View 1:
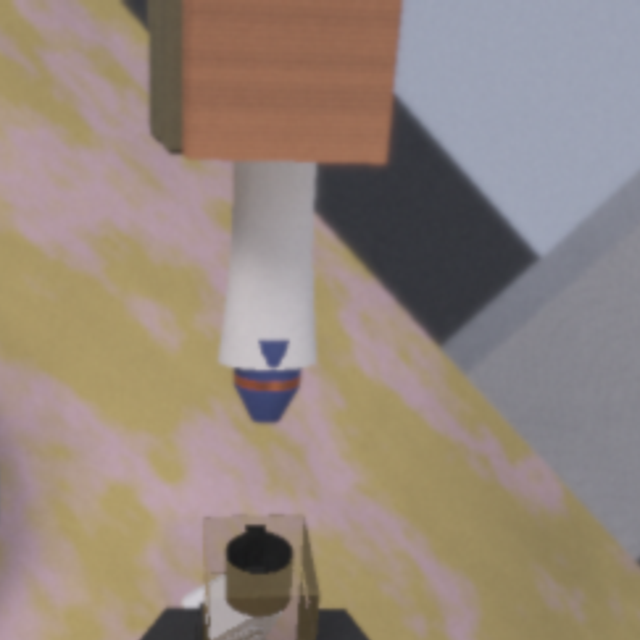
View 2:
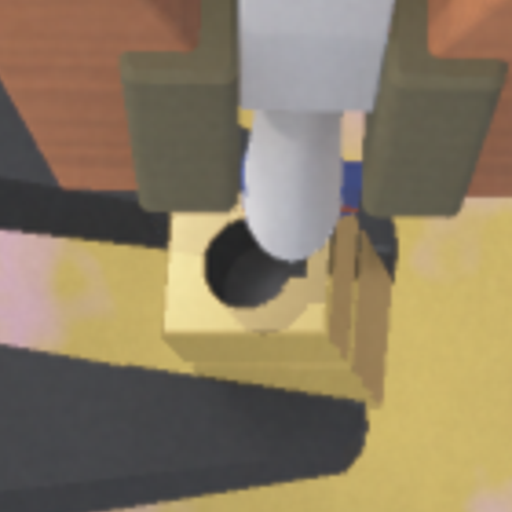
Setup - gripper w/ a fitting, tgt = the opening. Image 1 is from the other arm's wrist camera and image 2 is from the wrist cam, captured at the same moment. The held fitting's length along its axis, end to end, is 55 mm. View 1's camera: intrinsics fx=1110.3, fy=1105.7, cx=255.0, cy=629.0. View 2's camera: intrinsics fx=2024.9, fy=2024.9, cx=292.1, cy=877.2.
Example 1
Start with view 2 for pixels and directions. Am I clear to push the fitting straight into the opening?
Not yet. Tilt the fitting's tail end 16 degrees left and 3 degrees up in the image, pivoting on its tip. Roll it 4 degrees clockwise, as seen from its tail end. Move the fitting 6.9 mm left and 1.6 mm up in the image. Then guide it straight in.
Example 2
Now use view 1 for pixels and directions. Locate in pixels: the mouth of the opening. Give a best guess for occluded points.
[259, 552]
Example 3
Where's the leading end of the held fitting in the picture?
[265, 419]
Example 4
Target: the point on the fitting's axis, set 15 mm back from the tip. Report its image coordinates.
[270, 278]
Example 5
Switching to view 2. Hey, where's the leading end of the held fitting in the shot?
[290, 216]
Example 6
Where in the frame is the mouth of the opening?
[247, 262]
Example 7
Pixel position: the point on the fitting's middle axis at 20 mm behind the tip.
[298, 117]
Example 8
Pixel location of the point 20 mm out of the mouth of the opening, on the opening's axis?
[174, 168]
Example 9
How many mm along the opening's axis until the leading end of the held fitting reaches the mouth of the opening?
13.0 mm
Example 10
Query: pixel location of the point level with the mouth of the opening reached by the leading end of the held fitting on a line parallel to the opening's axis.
[329, 274]
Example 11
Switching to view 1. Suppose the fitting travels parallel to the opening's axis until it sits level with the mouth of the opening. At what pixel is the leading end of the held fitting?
[262, 513]
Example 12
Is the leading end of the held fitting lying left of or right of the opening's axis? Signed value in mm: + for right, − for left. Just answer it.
0.2
